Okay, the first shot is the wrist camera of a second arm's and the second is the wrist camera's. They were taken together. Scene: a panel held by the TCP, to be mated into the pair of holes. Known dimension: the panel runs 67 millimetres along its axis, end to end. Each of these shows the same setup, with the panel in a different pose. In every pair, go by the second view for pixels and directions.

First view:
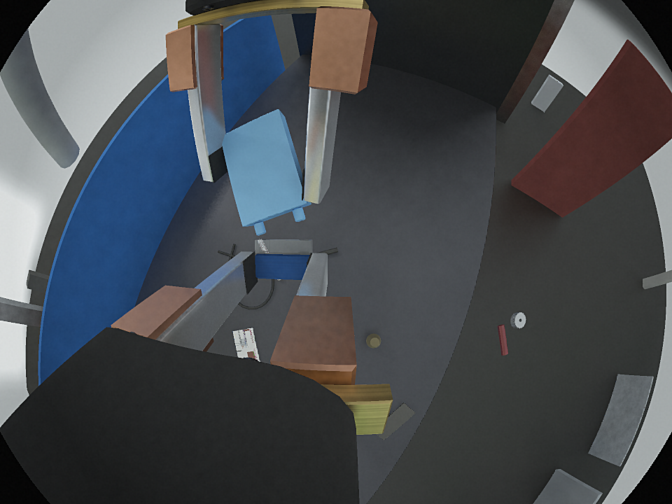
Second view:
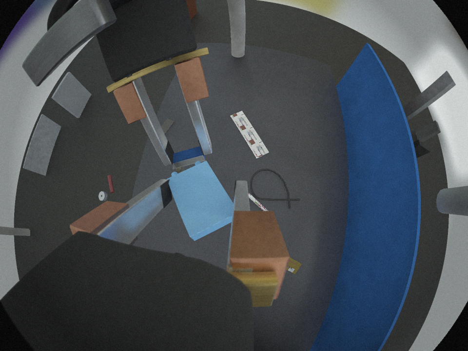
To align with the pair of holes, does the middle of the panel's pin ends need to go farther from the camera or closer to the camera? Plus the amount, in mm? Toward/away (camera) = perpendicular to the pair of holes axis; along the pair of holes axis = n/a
9.3 mm farther
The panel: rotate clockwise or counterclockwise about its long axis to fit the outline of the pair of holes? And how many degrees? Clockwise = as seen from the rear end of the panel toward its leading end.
5.6° counterclockwise
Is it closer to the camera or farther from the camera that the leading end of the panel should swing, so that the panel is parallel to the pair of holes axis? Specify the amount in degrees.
6.6° closer
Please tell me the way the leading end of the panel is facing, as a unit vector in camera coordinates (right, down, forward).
[-0.49, -0.68, 0.54]

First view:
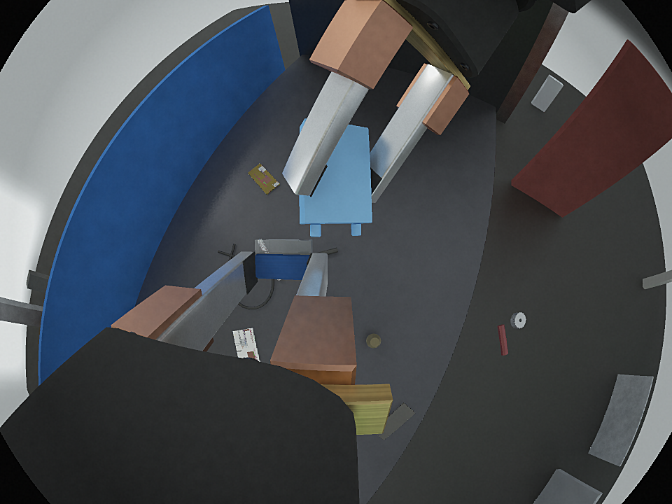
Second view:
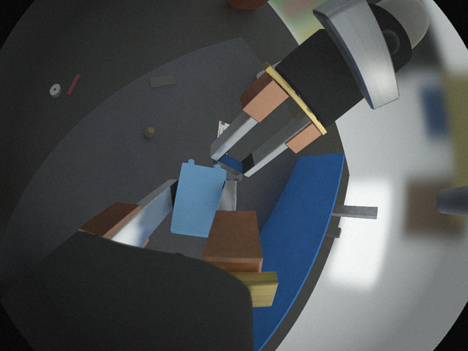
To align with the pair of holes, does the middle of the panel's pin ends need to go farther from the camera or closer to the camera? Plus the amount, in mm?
22.4 mm farther
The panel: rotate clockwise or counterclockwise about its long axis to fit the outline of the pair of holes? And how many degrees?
22.8° clockwise
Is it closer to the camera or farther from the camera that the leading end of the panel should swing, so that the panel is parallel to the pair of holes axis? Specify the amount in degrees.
1.6° farther
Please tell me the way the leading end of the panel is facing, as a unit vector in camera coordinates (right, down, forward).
[0.02, -0.87, 0.50]

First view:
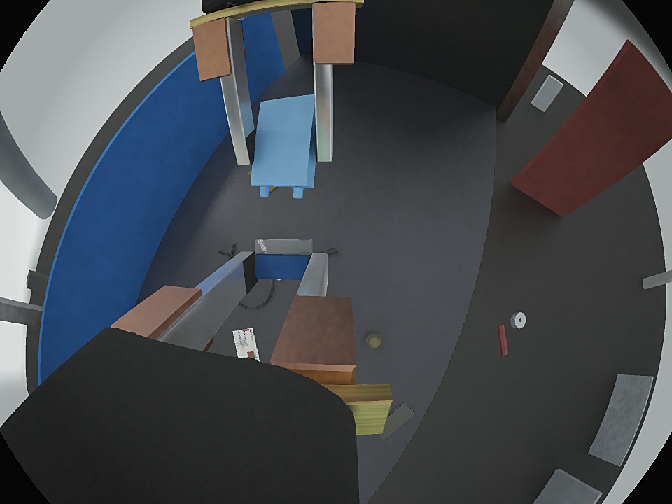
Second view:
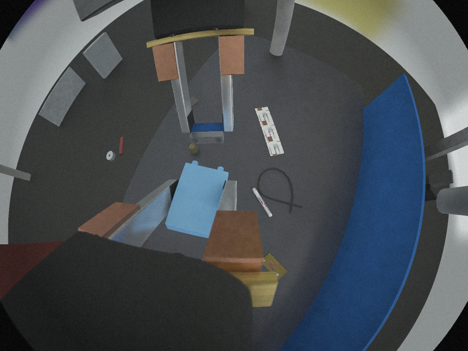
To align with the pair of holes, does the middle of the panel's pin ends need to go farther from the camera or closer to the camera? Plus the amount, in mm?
5.2 mm closer
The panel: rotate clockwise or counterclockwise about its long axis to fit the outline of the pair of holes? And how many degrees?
14.8° counterclockwise
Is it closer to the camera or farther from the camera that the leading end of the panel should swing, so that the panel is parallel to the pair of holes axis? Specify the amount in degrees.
3.8° closer
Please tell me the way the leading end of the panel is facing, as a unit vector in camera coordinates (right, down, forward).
[0.10, -0.79, 0.61]

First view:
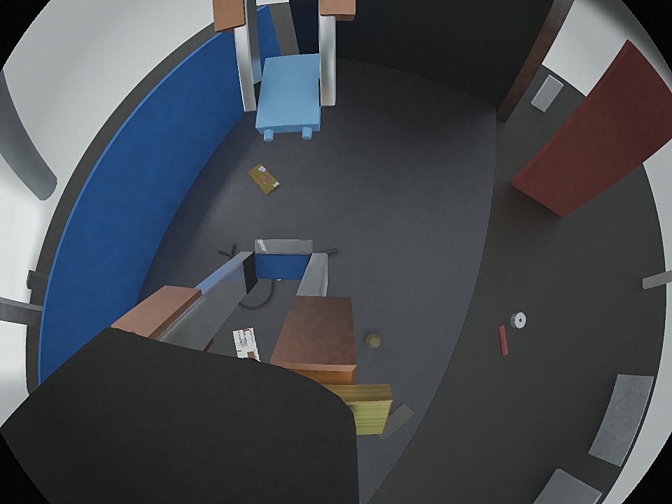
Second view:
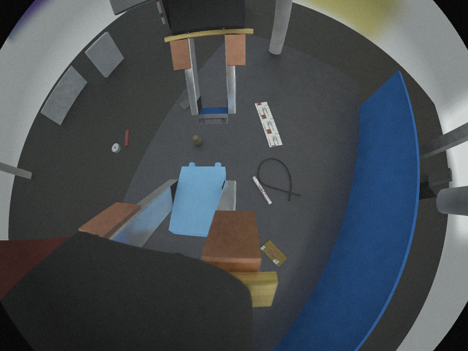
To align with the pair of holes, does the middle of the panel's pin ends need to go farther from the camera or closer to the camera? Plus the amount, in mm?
0.0 mm
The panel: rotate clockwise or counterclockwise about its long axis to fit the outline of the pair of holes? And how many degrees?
0.0°
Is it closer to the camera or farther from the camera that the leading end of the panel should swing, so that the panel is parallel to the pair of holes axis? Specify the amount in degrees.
0.0°
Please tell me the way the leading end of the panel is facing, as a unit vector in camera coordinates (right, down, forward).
[0.03, -0.84, 0.54]
